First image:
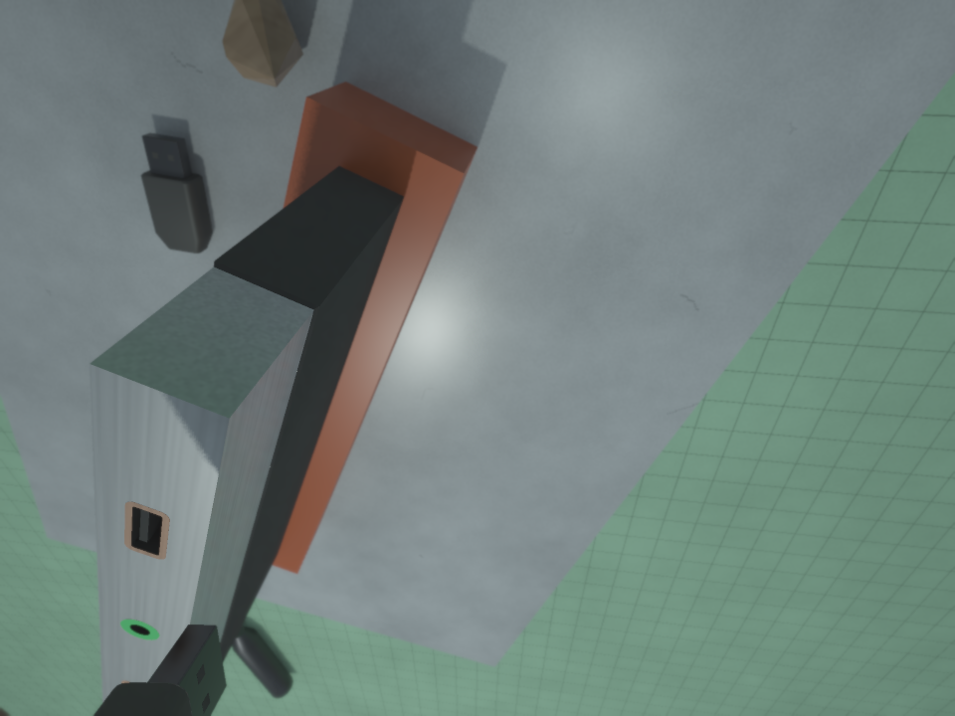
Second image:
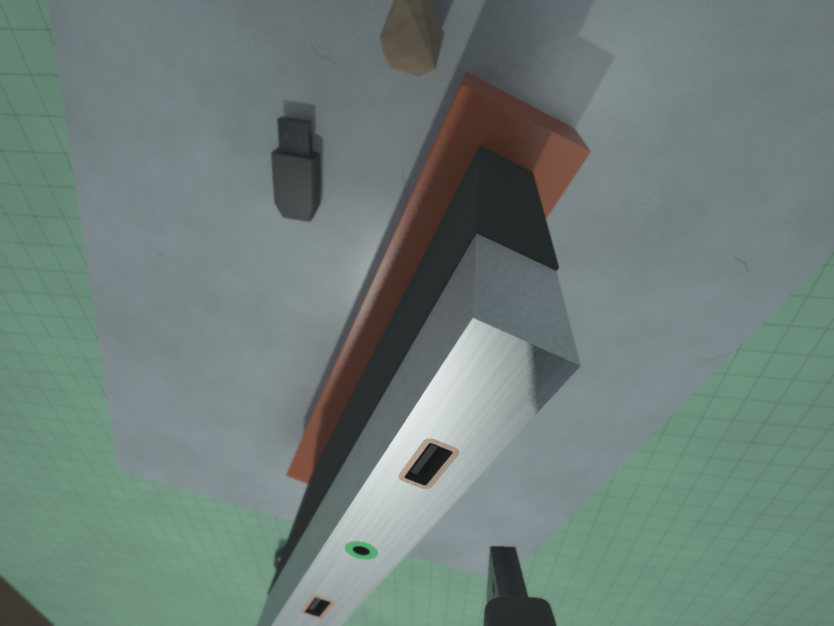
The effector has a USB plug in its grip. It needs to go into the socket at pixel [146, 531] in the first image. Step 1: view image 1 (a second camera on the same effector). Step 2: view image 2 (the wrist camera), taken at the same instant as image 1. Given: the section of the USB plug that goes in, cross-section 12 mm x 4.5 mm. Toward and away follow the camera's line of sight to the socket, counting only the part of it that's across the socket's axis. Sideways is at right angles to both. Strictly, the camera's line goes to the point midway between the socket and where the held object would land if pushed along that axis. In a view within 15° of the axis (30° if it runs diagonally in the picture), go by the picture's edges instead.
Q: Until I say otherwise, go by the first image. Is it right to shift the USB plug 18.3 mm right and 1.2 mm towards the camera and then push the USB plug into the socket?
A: No. That move goes the wrong way. Swing the USB plug's back end 5° right and 19° away from the camera, pivoting on its leading end. Twist it 24° clockwise, as seen from its back end. Move the USB plug 18.3 mm left and 1.2 mm towards the camera. Then slide it straight in.
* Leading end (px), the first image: (208, 655)
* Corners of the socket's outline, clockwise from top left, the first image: (132, 505), (163, 516), (159, 555), (131, 546)
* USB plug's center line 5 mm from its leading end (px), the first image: (190, 684)
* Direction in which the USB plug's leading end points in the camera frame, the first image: [0.01, -0.28, 0.96]
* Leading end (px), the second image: (500, 572)
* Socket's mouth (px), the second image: (427, 465)
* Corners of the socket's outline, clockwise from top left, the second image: (429, 442), (453, 451), (425, 486), (403, 477)
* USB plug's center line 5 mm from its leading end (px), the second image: (505, 598)
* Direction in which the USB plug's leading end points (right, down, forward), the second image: [0.01, -0.28, 0.96]
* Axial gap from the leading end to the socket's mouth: 12.3 mm
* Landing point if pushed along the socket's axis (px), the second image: (498, 508)
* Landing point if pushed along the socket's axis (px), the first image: (247, 581)
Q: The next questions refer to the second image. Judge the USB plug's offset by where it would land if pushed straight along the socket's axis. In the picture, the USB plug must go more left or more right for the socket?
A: More left
